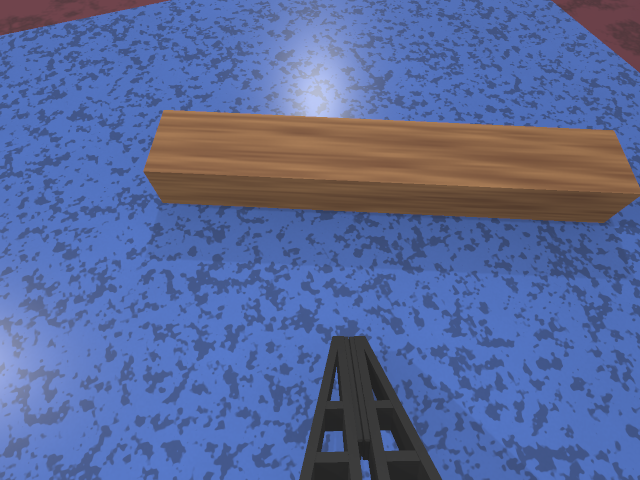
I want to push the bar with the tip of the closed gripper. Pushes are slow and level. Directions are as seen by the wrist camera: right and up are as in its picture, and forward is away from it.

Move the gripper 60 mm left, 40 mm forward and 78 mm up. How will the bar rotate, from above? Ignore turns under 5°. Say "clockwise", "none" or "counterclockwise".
clockwise

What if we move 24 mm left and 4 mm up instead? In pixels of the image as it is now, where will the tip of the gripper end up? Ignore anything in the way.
(259, 330)

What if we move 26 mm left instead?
(248, 344)

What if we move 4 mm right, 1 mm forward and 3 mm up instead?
(363, 334)

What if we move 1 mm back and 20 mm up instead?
(348, 268)

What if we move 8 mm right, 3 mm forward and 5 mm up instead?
(376, 324)
